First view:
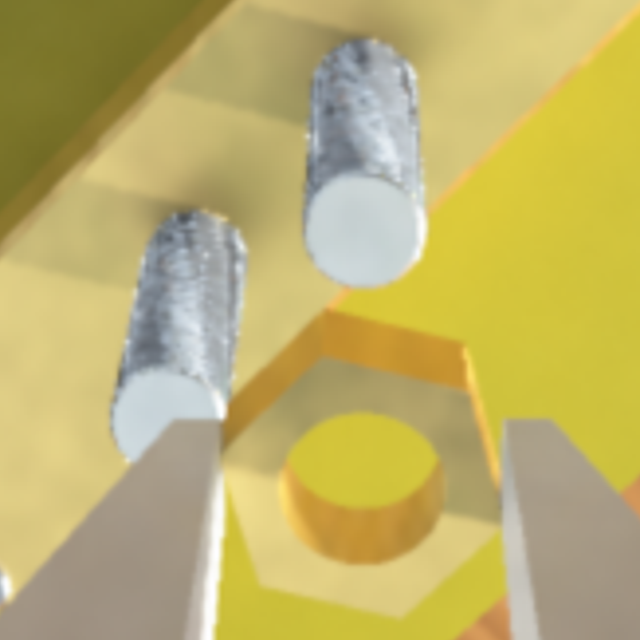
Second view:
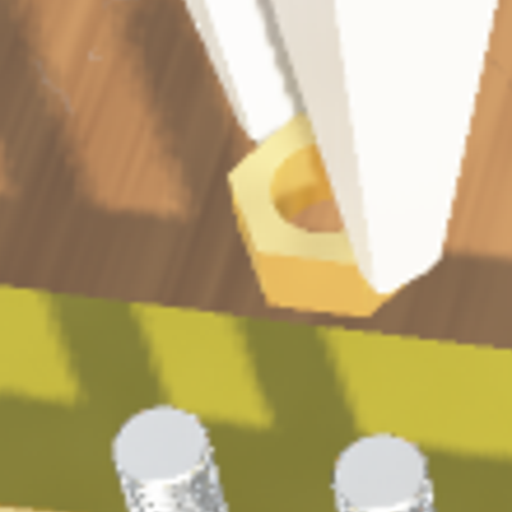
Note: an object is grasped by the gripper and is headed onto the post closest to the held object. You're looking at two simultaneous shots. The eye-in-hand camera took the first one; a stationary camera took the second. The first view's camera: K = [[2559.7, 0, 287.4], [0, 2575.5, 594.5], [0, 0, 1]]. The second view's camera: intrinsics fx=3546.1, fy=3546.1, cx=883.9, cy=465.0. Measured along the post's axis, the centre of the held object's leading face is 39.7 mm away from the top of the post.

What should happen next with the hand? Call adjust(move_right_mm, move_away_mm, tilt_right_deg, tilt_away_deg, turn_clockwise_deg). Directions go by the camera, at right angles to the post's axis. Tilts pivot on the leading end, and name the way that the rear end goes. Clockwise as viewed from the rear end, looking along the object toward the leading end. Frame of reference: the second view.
adjust(0.1, 0.0, 0, 0, 0)
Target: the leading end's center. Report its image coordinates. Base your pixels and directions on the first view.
[362, 435]
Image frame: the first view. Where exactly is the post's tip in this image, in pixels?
[363, 232]
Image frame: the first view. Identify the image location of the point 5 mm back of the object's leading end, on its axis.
[362, 467]
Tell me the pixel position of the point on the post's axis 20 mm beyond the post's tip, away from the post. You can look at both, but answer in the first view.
[363, 324]
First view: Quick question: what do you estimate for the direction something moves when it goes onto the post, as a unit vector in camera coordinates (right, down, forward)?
[0.03, -0.46, 0.89]
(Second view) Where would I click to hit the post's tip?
[380, 472]
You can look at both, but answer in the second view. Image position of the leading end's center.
[337, 243]
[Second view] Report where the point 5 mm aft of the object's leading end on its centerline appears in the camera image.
[332, 210]
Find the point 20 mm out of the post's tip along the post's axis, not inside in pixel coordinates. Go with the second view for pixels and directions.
[360, 362]
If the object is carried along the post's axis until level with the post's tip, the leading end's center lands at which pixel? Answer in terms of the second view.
[379, 473]
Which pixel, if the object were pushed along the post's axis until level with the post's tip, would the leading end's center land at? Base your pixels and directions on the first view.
[363, 233]
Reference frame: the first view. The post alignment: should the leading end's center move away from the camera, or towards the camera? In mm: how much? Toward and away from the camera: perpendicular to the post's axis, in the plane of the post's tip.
0.1 mm towards
